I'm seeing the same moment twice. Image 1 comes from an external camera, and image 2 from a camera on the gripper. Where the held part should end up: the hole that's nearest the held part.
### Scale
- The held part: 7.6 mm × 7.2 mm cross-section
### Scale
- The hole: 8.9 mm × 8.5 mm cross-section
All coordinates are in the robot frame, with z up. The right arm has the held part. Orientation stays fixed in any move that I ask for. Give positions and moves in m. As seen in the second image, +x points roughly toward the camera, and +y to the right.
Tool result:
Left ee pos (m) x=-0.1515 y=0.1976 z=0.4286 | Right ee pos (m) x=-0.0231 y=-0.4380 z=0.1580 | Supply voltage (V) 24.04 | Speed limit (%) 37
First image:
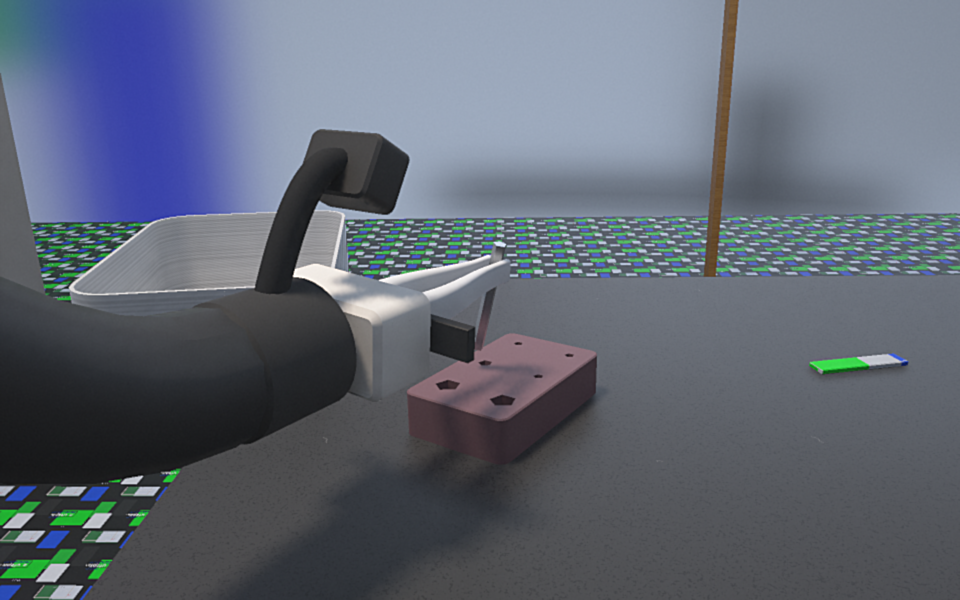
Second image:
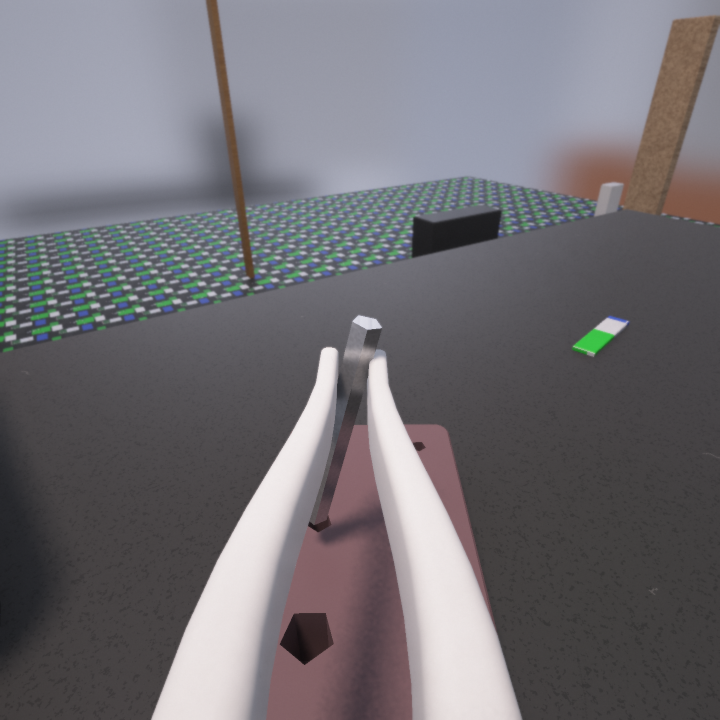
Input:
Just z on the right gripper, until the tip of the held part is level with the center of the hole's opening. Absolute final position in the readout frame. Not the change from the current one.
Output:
x=-0.0231 y=-0.4380 z=0.1444
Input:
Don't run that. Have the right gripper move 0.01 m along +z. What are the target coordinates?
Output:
x=-0.0231 y=-0.4380 z=0.1680
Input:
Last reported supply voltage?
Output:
24.04 V
